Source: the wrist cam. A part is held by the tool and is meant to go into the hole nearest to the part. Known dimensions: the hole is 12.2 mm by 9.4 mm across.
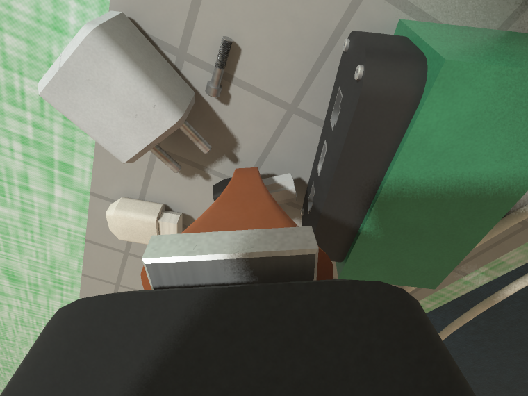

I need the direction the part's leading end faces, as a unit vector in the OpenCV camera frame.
[0.98, -0.21, 0.00]

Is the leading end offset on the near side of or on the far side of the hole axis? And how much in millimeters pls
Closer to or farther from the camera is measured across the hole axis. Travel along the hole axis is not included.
Unclear from this view: probably between 4.0 mm to the near side and 7.0 mm to the far side. I'd look again from closer, or from another side.

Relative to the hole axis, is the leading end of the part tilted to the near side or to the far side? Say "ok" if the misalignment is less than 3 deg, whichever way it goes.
ok

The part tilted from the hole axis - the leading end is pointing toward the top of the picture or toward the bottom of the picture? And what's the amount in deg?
Up, 19 deg

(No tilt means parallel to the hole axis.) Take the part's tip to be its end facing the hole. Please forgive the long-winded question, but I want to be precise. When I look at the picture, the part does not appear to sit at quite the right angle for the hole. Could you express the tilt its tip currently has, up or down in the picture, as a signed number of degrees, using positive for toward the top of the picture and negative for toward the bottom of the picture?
+19°

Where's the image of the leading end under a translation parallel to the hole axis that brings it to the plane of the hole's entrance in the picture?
[310, 188]

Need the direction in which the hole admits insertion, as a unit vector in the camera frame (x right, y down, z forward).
[0.99, 0.11, 0.00]

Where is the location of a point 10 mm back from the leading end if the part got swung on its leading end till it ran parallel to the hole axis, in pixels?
[272, 184]

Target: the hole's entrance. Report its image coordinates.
[311, 197]

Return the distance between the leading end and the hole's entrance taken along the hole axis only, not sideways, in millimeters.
8.2 mm

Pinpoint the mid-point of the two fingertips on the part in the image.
[248, 192]

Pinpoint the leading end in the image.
[293, 186]
